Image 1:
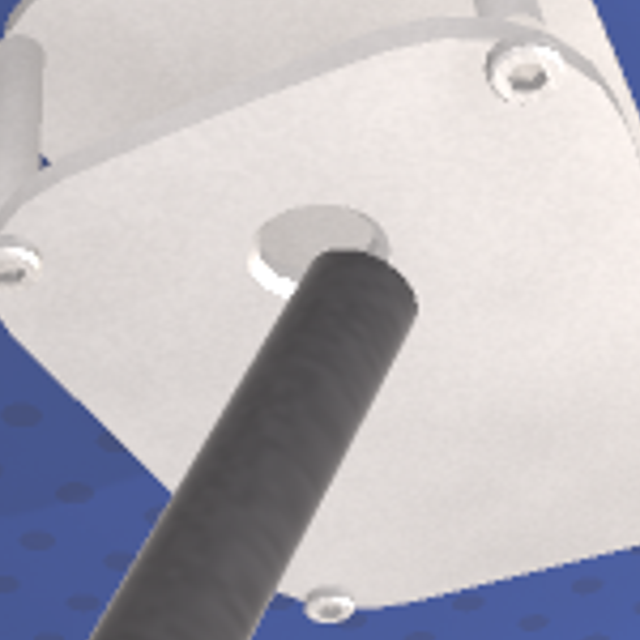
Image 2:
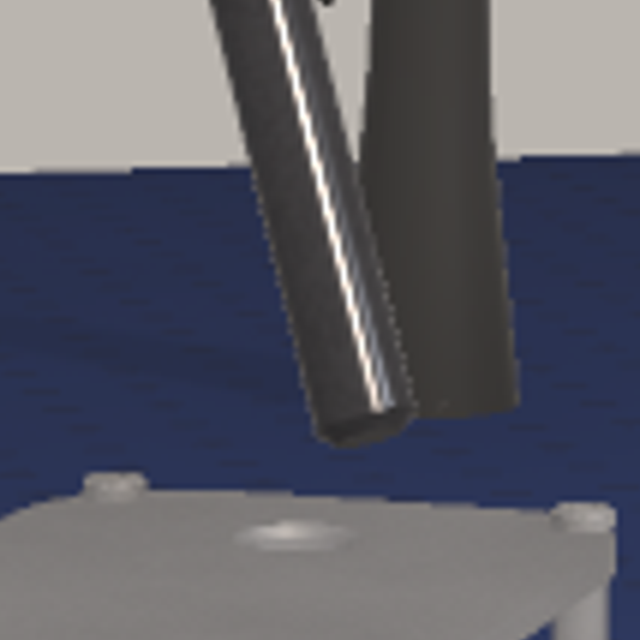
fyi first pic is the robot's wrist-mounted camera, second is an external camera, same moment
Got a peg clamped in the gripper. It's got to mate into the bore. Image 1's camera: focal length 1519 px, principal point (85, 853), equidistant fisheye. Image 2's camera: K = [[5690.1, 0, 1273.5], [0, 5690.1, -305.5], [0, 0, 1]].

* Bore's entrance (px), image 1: (318, 254)
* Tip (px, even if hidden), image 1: (367, 284)
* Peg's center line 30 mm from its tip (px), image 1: (213, 560)
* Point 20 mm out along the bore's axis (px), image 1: (338, 439)
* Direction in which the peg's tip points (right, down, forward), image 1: [0.45, -0.83, 0.35]
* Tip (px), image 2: (370, 437)
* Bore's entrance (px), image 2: (299, 537)
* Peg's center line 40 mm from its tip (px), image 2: (268, 29)
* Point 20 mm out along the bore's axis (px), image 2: (303, 320)
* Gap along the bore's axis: 9 mm
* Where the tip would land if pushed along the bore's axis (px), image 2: (368, 532)
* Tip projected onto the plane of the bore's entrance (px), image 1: (356, 206)
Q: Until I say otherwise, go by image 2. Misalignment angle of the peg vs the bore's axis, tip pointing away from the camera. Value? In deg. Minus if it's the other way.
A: -22
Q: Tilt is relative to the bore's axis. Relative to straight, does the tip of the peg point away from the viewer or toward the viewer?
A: toward
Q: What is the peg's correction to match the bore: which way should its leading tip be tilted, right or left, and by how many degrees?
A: Left, 15 degrees
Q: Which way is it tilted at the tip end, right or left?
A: right
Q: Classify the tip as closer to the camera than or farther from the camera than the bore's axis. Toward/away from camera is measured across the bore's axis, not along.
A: Farther
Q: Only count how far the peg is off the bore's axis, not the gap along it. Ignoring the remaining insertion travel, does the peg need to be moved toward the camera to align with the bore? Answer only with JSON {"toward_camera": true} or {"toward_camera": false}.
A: {"toward_camera": true}
